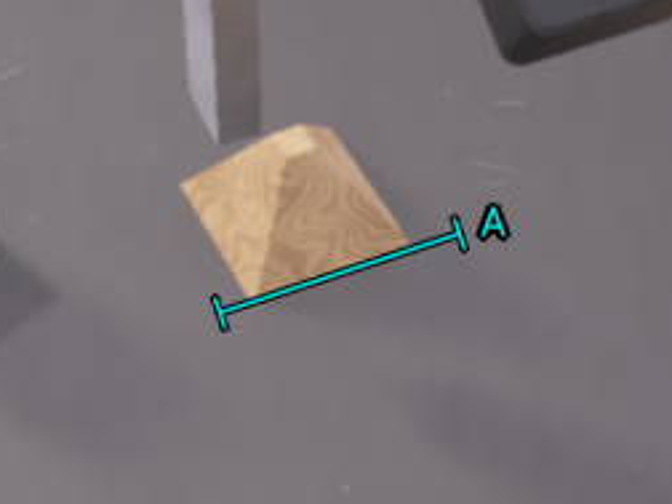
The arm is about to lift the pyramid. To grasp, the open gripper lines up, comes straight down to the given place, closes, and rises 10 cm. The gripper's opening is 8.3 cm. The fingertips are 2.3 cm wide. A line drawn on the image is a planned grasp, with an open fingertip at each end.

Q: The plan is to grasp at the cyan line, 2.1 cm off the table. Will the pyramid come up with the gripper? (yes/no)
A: no
